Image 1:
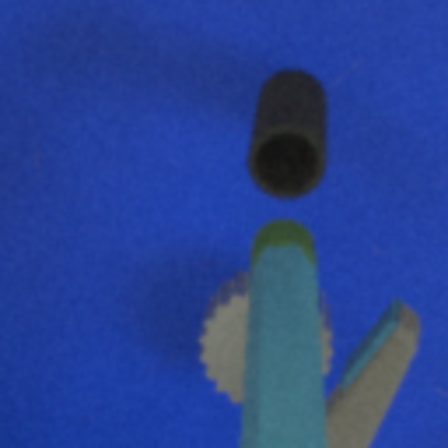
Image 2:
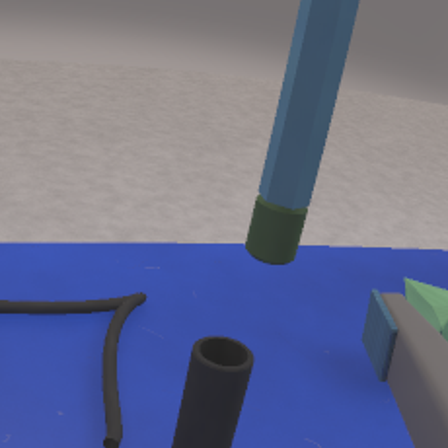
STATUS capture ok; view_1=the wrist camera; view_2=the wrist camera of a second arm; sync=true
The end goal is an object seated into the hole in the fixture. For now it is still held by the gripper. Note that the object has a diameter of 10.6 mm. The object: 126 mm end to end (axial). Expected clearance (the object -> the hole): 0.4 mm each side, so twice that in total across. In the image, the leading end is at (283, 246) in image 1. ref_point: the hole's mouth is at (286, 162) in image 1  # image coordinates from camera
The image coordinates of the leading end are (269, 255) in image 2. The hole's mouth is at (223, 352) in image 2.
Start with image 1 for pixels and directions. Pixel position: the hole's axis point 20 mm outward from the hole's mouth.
(283, 196)
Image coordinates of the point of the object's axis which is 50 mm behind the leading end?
(283, 373)
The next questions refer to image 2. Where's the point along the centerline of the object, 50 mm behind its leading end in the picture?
(326, 13)
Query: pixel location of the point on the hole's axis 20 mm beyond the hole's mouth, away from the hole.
(241, 274)
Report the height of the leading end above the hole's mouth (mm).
28 mm
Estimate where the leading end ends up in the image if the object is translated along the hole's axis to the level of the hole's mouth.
(242, 366)
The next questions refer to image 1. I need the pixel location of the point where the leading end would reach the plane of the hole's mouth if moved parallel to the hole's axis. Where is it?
(287, 195)
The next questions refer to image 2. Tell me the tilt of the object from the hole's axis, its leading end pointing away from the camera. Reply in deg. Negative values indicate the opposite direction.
-1
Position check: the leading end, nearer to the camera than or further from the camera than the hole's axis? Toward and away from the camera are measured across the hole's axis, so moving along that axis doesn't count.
Nearer
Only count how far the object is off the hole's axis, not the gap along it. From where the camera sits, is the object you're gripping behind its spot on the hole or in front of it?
In front
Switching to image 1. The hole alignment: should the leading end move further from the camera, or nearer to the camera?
Nearer
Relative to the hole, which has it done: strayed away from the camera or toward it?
away
